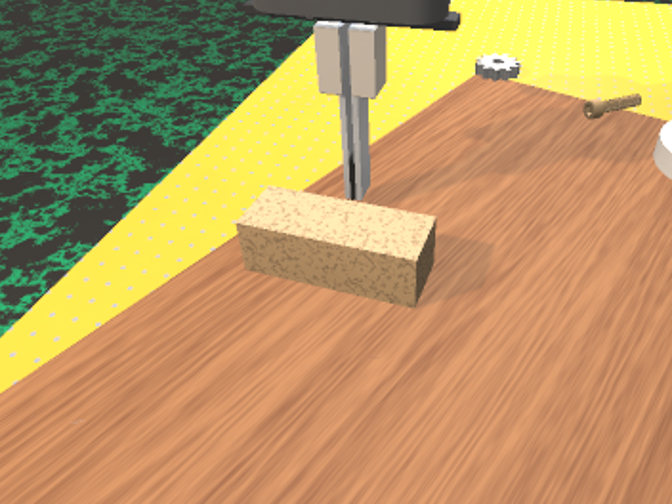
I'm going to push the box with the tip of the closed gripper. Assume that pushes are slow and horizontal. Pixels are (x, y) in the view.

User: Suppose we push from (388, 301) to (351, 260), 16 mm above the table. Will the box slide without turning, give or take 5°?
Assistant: No
